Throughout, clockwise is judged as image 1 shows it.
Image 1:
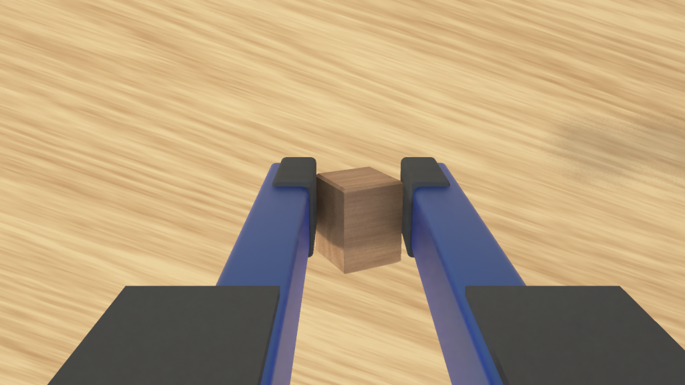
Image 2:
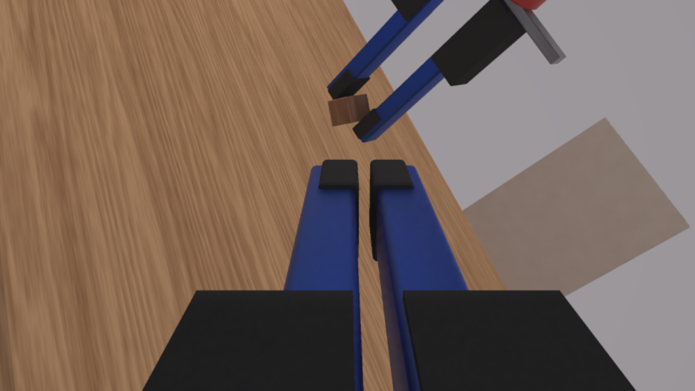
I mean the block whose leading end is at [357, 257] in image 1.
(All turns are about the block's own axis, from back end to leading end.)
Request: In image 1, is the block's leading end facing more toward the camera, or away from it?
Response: Away

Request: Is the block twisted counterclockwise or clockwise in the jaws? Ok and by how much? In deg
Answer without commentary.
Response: Counterclockwise, 27°
